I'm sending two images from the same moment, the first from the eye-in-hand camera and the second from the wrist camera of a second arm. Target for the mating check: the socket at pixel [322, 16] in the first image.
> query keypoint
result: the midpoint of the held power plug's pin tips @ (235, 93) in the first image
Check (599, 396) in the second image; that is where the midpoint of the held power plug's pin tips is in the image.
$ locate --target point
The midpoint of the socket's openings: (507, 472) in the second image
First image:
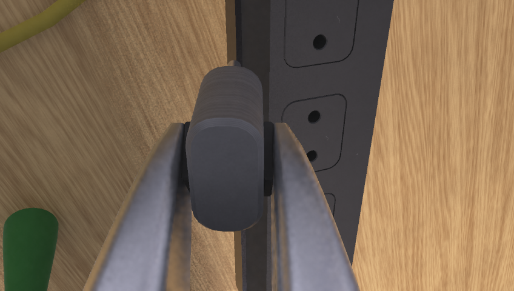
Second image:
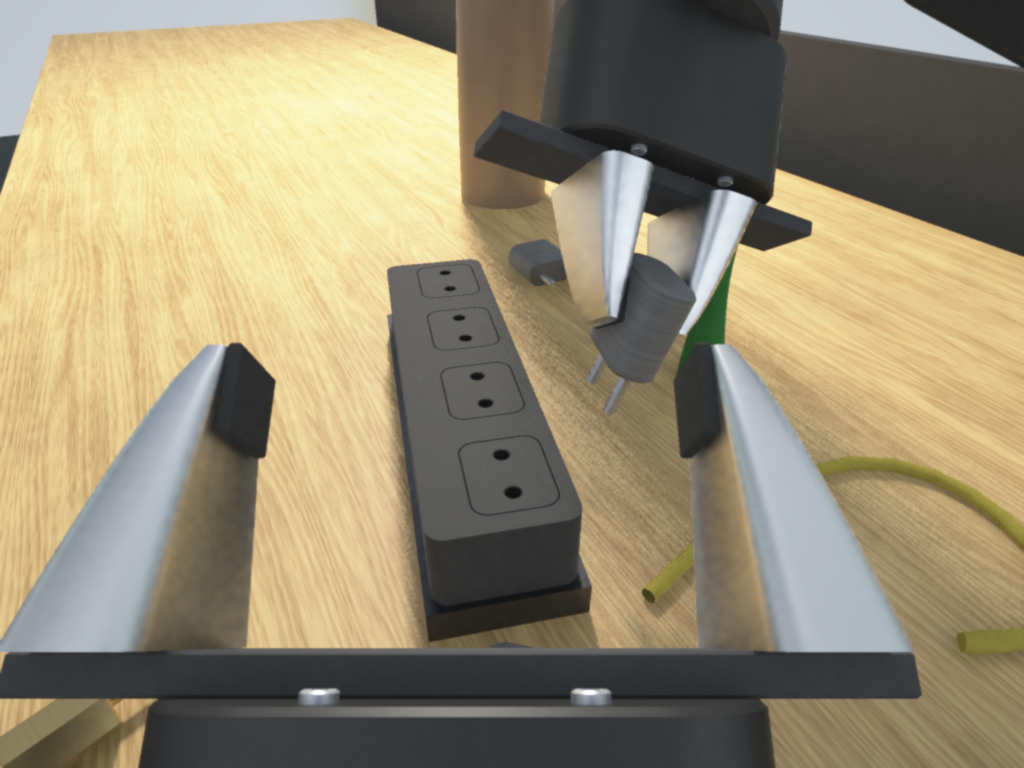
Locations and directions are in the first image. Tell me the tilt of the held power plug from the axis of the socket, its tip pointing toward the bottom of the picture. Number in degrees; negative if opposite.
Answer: -0.3

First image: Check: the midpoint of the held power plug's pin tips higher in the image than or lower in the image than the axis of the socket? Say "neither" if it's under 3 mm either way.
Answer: Lower

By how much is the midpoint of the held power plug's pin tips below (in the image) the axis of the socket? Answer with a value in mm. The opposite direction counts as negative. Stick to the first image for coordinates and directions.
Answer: 18.6
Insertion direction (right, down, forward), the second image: [0.00, 0.83, 0.56]
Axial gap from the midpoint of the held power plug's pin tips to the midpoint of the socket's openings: 12.5 mm
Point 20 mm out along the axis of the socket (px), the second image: (506, 425)
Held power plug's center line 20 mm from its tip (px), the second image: (623, 349)
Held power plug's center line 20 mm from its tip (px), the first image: (232, 122)

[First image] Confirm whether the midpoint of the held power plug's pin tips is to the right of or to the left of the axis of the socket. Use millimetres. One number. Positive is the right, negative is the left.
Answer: -37.6

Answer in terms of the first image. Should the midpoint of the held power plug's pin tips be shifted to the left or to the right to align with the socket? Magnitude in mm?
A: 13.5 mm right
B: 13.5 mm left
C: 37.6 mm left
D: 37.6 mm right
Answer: D

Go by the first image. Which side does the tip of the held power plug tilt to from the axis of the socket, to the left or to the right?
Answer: Right

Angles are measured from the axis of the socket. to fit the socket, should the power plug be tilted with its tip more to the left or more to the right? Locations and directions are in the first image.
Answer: left
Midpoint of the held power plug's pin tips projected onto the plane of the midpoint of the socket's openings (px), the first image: (223, 79)
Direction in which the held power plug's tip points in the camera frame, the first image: [0.00, -0.52, 0.85]
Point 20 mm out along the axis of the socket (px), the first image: (352, 31)
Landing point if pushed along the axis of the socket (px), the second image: (597, 424)

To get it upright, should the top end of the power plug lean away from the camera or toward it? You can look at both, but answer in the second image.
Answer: toward
